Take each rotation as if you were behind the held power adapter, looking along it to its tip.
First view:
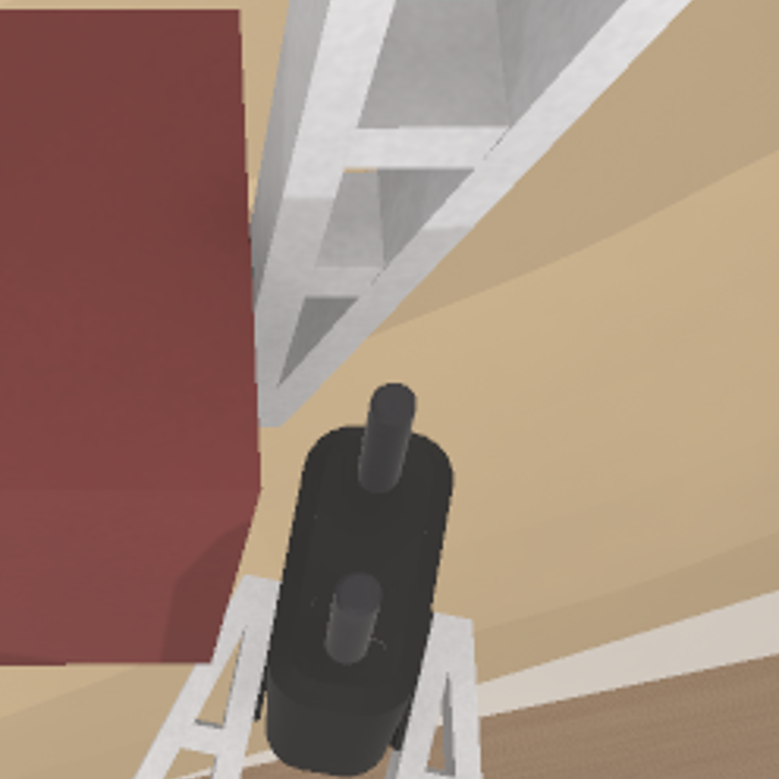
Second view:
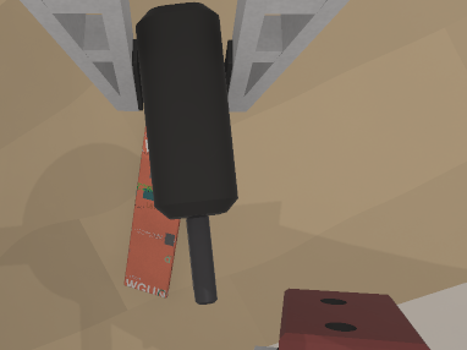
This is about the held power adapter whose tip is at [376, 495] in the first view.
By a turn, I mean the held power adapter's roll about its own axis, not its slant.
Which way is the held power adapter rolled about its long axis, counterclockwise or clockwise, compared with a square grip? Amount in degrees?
0°
